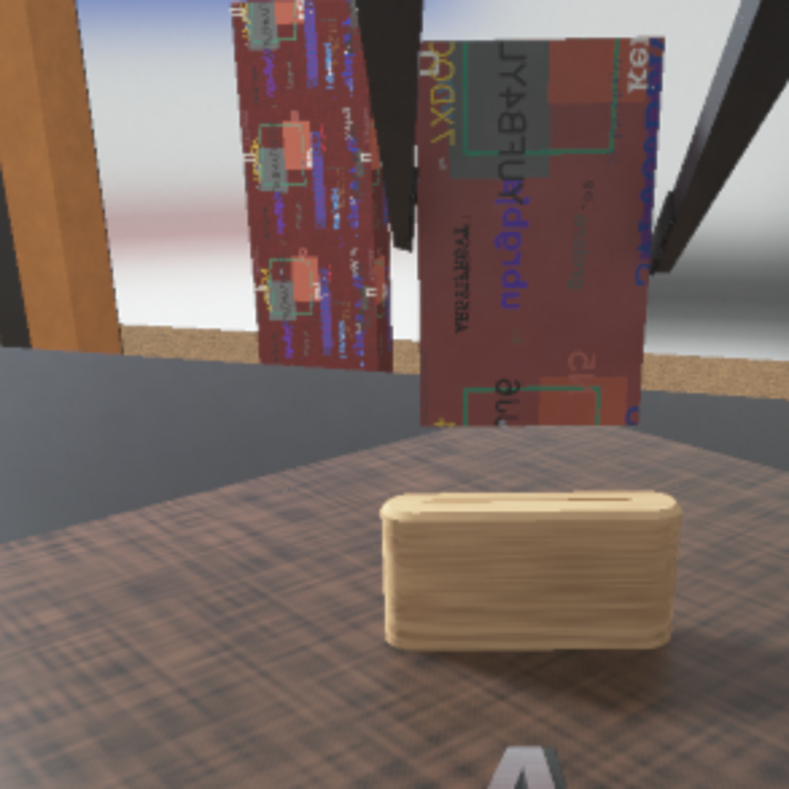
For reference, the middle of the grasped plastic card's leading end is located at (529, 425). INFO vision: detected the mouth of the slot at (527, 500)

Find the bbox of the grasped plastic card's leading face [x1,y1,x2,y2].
[426, 424, 633, 427]
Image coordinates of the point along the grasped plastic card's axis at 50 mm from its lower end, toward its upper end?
(534, 214)
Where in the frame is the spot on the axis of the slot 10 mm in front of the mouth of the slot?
(528, 463)
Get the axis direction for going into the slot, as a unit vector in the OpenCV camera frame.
[0.02, 0.92, 0.40]
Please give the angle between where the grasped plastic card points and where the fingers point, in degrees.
42°
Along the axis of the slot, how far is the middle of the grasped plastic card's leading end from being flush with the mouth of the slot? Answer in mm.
19.7 mm
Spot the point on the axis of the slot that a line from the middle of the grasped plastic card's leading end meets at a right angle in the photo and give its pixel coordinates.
(529, 425)
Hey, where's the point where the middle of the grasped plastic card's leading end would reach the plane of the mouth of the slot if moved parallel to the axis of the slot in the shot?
(527, 500)
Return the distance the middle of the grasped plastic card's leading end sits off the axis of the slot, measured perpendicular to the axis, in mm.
0.1 mm
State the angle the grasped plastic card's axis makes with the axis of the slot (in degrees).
0°
